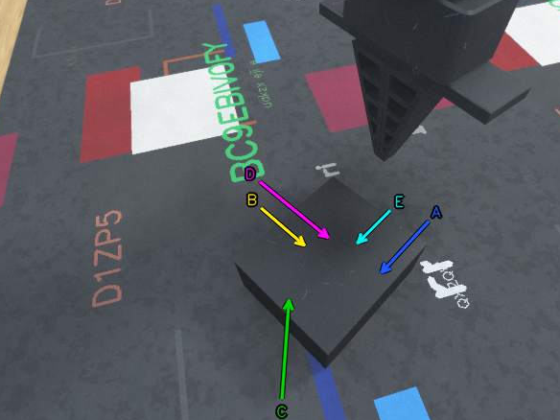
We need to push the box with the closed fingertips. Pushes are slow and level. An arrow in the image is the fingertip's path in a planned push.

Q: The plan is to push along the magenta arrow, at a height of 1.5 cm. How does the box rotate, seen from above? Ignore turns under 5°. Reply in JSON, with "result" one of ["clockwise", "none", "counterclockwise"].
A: {"result": "clockwise"}
